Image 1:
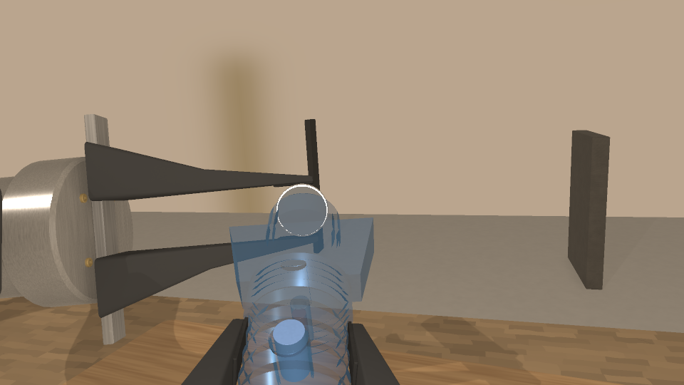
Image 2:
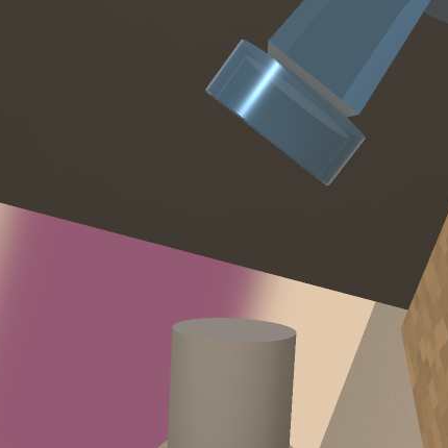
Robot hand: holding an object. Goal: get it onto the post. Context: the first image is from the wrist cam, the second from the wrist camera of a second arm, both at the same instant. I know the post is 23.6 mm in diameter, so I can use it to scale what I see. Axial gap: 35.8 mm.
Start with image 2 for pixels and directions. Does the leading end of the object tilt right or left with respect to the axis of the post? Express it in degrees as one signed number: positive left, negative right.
34
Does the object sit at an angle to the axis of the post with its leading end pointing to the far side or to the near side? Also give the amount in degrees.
6 deg to the far side
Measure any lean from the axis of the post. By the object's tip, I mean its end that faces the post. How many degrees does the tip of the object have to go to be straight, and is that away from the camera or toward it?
6°, toward the camera
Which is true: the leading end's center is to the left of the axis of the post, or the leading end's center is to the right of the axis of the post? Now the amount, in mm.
4.2 mm right
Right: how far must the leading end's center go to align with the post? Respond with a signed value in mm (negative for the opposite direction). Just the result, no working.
-4.2
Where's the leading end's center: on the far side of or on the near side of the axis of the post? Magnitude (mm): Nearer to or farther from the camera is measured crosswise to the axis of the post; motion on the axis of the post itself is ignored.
0.6 mm to the far side
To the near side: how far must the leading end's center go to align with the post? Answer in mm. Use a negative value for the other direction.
0.6
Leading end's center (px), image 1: (304, 222)
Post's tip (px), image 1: (302, 210)
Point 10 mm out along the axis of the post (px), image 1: (302, 211)
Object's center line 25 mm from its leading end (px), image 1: (301, 264)
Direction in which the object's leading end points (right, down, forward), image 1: [-0.03, -0.54, 0.84]
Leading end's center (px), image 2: (267, 139)
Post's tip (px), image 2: (234, 328)
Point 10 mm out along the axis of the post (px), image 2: (237, 276)
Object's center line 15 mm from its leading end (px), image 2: (317, 72)
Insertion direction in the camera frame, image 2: [-0.06, 0.99, 0.12]
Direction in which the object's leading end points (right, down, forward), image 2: [-0.61, 0.78, 0.16]
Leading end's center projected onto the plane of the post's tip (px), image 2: (256, 329)
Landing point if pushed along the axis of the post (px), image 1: (304, 219)
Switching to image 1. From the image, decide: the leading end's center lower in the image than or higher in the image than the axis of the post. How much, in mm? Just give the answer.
4.1 mm lower
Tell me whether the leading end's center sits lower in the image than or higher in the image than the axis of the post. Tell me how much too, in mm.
4.1 mm lower
